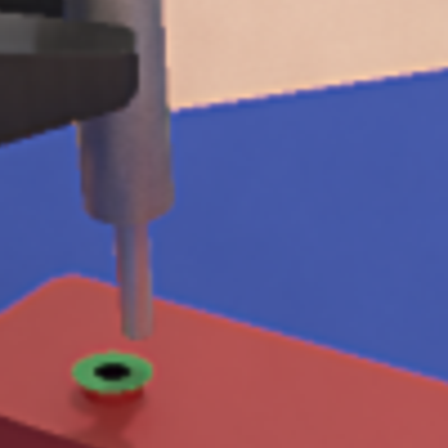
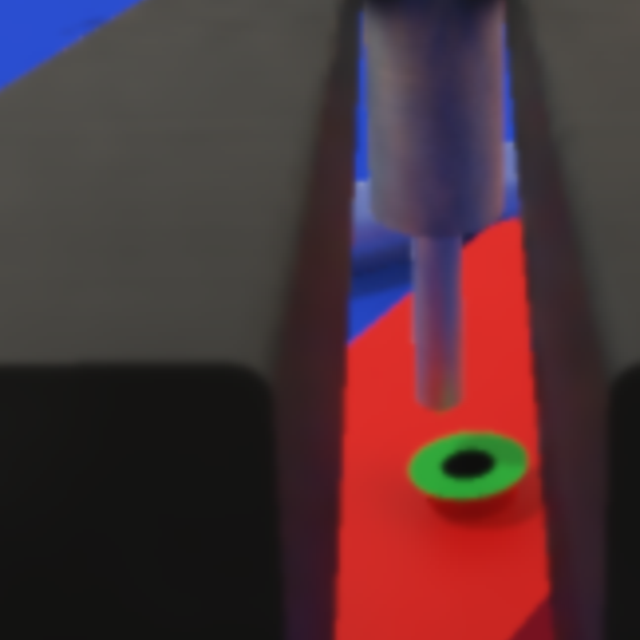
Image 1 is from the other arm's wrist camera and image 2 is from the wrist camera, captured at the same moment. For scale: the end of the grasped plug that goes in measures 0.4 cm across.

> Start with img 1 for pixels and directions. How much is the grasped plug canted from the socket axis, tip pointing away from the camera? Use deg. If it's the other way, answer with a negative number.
+6

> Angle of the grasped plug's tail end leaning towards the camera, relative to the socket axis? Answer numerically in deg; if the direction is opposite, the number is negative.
+6

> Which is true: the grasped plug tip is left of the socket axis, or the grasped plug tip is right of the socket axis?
right

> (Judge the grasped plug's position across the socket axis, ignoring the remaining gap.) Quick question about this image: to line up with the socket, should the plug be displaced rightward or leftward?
It should be displaced leftward.

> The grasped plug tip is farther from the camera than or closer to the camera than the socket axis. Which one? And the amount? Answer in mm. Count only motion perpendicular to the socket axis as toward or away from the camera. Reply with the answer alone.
1.7 mm farther

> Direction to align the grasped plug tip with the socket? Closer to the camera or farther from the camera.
closer

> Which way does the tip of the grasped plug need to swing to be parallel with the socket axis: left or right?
left

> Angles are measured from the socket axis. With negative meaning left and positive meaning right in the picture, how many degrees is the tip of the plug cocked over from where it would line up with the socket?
4°

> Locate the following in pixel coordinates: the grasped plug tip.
(138, 334)

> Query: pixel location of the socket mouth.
(112, 372)

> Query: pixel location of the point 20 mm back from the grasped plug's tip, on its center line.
(127, 185)

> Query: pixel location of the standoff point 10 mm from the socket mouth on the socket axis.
(111, 296)

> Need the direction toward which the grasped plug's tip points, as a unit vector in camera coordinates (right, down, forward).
[0.07, 0.75, 0.65]

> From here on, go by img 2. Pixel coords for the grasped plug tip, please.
(439, 402)

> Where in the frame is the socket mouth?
(468, 464)

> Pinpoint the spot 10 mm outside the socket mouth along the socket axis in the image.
(453, 354)

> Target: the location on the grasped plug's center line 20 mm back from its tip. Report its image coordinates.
(435, 182)

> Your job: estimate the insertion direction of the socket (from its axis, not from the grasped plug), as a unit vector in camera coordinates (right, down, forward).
[0.14, 0.94, 0.30]

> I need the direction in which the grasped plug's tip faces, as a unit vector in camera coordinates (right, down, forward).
[0.04, 0.93, 0.36]

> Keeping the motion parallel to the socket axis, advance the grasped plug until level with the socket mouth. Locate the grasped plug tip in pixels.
(445, 446)

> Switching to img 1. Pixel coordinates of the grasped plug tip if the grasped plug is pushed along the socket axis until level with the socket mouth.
(138, 365)
